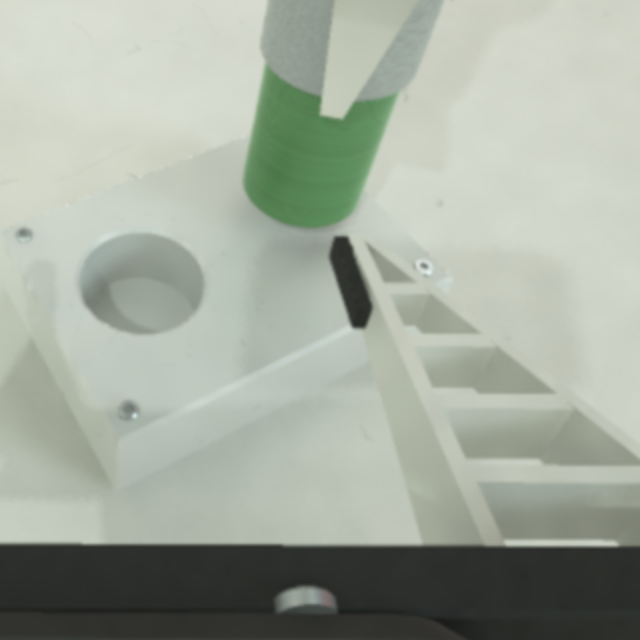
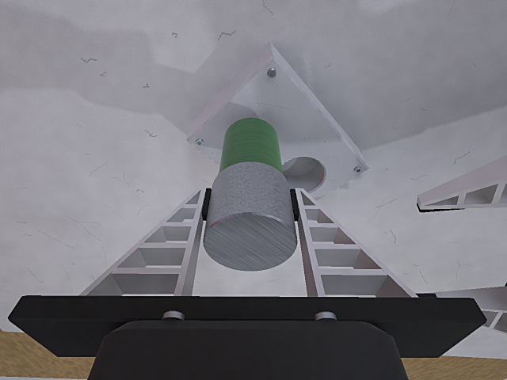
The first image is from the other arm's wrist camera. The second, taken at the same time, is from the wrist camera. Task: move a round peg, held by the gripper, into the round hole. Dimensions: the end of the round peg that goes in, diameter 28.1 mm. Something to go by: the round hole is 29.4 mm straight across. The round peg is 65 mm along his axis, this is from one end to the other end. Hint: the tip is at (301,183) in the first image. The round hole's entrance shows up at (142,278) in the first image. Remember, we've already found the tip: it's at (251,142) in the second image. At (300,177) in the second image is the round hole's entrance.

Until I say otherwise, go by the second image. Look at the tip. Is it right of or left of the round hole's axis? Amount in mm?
left, 24.5 mm

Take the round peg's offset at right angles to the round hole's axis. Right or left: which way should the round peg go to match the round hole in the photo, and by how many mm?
Right, 24.5 mm

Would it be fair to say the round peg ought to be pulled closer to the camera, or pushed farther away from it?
pushed
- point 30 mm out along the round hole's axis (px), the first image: (147,190)
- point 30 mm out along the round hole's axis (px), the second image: (309,212)
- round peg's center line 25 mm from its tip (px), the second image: (250,172)
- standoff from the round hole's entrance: 10.1 mm
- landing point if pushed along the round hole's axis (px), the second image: (250,133)
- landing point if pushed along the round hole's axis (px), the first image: (293,211)
